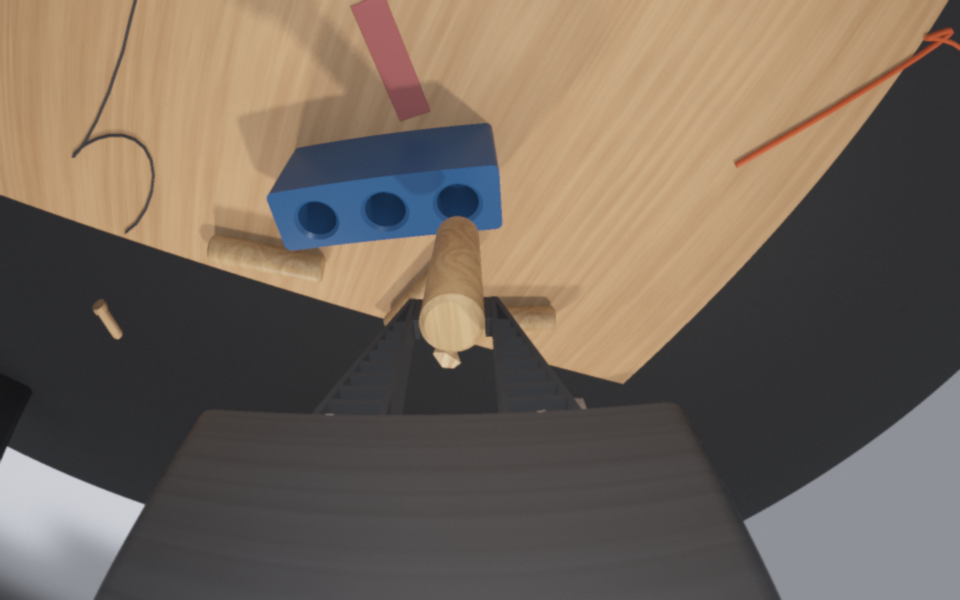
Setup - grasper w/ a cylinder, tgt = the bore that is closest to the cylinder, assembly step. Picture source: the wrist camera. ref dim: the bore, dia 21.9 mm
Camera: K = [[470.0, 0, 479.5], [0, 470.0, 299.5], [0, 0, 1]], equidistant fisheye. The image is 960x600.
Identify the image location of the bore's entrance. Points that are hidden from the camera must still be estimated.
(457, 204)
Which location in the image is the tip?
(457, 235)
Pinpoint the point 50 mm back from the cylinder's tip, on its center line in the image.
(454, 277)
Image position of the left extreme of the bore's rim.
(436, 204)
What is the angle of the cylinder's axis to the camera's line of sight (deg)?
18°
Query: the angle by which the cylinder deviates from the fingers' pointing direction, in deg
0°
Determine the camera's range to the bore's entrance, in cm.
24.3 cm
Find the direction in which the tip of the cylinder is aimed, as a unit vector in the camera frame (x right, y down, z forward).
[-0.02, -0.44, 0.90]
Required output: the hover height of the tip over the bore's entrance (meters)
0.027 m
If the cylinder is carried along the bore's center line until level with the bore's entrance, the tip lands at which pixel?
(457, 204)
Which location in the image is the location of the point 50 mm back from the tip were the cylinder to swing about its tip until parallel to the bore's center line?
(458, 312)
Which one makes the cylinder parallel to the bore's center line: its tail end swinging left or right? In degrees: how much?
right, 1°
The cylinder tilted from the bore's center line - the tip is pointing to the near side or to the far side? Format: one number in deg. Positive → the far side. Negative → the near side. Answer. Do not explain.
19
